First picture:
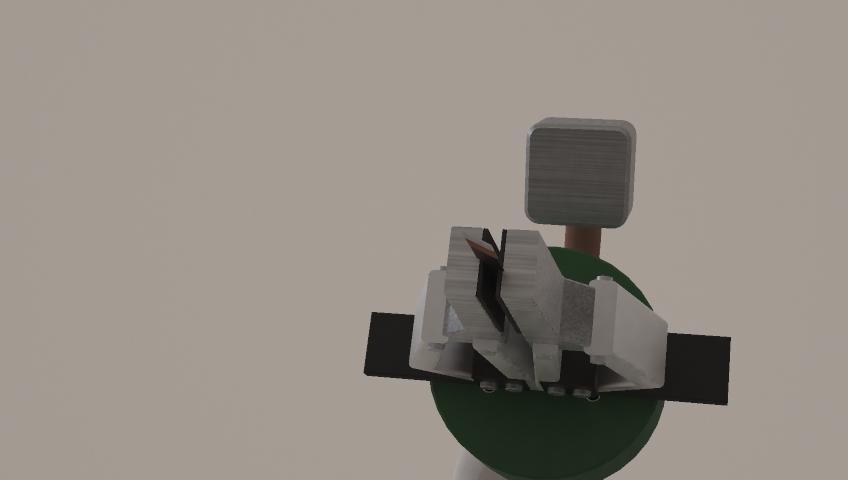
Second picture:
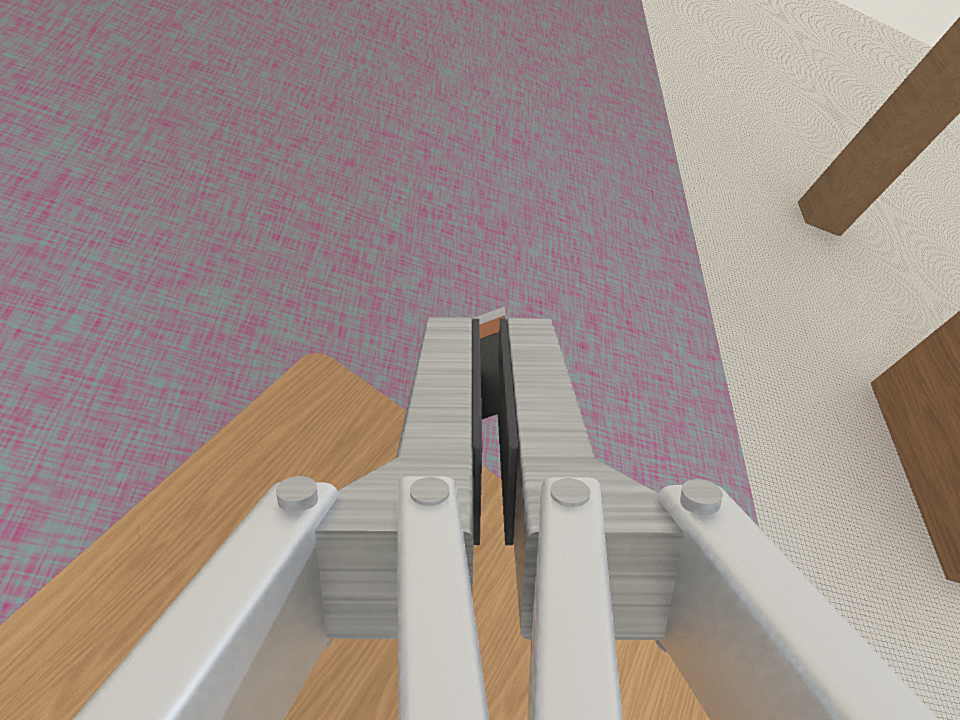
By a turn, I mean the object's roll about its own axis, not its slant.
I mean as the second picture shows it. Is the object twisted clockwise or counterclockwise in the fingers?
Counterclockwise

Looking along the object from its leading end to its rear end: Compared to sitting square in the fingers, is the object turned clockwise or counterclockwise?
Clockwise

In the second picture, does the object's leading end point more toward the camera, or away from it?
Away

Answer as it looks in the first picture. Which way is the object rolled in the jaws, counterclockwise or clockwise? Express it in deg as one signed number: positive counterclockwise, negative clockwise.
-23
